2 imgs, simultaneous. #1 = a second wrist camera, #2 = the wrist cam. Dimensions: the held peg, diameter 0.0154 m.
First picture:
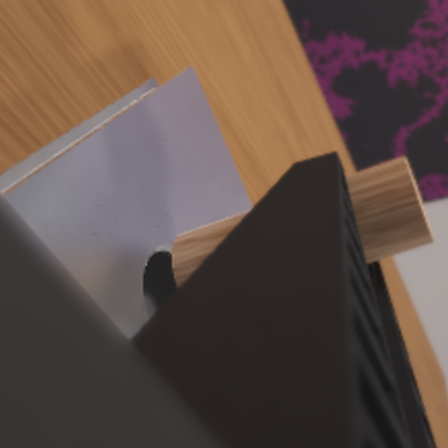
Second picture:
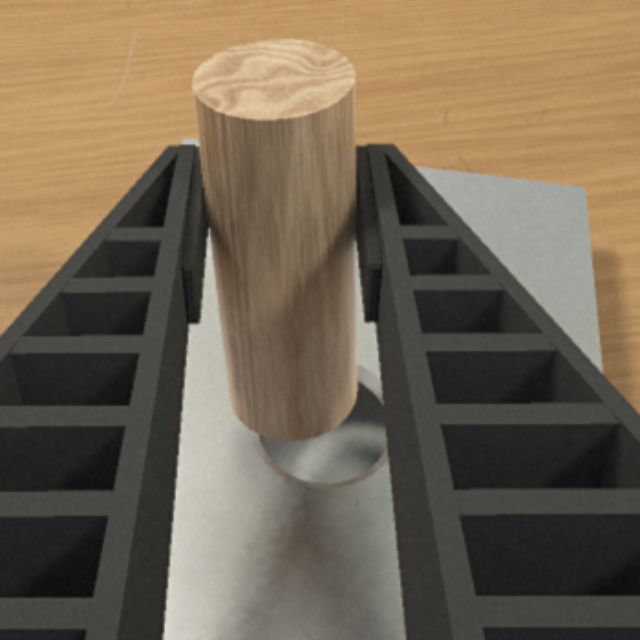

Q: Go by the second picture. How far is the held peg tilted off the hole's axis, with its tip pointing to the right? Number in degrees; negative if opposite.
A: 2.7
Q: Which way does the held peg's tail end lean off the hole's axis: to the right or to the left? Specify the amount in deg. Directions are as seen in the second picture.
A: left, 2.7 deg
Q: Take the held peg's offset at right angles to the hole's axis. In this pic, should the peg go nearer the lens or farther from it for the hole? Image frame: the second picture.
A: Farther
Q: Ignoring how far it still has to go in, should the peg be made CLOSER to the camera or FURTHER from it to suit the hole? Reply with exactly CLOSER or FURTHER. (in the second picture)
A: FURTHER
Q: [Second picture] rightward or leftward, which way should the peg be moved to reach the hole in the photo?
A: rightward
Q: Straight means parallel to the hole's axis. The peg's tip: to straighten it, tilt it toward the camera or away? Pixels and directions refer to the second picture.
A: Away, by 5.3°.
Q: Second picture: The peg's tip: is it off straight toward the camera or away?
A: Toward, by 5.3°.
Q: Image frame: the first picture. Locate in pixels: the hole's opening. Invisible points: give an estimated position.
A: (173, 292)
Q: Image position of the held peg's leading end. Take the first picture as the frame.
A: (195, 273)
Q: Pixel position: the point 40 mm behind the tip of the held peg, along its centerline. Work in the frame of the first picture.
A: (404, 203)
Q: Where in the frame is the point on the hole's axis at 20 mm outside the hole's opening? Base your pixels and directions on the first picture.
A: (270, 271)
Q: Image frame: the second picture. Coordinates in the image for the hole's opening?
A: (323, 417)
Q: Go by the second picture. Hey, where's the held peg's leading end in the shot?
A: (292, 387)
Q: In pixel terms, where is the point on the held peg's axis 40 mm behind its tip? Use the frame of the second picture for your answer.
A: (275, 101)
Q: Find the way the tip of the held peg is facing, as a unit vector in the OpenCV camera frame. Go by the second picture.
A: [0.05, 0.84, 0.54]
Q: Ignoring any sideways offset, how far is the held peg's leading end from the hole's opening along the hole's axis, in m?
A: 0.0068 m
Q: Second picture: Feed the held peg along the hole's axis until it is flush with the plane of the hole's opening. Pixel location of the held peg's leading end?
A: (292, 421)
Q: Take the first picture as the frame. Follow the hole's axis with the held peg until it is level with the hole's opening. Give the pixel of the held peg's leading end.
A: (162, 281)
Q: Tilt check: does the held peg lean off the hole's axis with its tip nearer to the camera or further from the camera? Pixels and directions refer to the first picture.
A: nearer
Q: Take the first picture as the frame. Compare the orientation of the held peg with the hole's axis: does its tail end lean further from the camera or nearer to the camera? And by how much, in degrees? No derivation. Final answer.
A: further, 2.4 deg
